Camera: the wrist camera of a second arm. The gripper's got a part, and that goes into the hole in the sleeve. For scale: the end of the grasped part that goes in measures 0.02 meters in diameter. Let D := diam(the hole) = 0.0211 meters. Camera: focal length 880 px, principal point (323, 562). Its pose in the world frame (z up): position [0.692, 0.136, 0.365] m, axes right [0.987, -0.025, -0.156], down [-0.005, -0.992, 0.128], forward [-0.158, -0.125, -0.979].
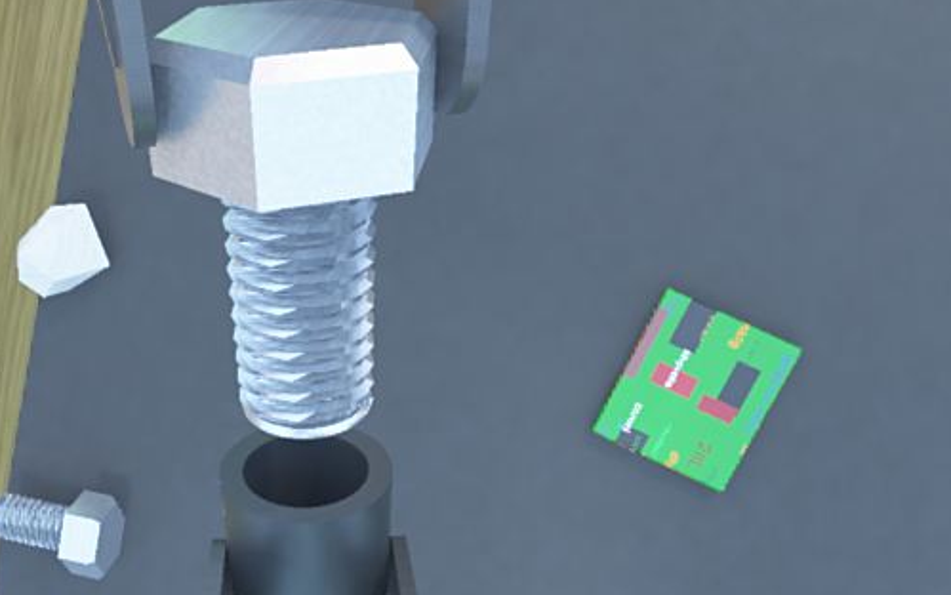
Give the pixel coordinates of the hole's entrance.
(305, 468)
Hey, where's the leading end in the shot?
(306, 404)
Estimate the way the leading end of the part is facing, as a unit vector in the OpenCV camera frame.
[0.02, 0.74, 0.67]
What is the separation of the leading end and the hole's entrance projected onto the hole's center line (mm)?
15 mm
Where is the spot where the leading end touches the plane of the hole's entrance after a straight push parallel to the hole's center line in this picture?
(309, 483)
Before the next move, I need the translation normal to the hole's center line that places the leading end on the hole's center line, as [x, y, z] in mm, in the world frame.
[-1.2, 2.4, -3.3]
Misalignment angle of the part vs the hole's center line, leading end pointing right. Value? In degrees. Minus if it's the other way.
0
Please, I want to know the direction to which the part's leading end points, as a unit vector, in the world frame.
[-0.09, -0.82, -0.56]
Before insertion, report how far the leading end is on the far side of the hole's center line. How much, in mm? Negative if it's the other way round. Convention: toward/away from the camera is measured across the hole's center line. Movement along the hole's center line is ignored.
-4
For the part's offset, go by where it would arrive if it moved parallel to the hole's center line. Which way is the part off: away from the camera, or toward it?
toward
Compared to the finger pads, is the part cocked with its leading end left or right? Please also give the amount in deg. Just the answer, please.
0°
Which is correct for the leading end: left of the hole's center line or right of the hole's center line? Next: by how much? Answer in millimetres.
right, 1 mm
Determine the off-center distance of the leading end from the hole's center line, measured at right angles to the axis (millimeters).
4 mm
